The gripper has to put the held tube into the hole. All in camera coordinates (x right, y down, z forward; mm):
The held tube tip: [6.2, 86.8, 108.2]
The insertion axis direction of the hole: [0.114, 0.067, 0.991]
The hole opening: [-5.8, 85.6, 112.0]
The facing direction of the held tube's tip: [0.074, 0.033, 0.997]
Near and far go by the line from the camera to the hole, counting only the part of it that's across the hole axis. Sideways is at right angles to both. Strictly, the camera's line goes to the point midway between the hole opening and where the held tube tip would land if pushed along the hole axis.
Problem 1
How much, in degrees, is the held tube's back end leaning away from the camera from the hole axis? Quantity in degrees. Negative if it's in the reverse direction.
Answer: +2
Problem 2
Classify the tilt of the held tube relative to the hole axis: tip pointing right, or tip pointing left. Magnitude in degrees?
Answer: 3° left
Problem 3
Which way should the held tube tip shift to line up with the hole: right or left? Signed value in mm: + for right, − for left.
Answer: -12.5
